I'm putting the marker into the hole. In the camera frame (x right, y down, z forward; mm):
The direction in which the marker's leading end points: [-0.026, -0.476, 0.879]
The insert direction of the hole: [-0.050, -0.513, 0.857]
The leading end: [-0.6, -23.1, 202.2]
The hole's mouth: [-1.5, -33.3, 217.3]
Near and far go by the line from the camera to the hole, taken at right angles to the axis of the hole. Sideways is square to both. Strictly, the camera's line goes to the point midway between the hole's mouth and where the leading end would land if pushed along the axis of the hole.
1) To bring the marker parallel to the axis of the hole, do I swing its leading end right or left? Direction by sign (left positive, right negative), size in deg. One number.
1.1
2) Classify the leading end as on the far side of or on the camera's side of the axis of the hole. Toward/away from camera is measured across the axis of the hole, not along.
Far side
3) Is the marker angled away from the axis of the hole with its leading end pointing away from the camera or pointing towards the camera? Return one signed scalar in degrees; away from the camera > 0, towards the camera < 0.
2.6
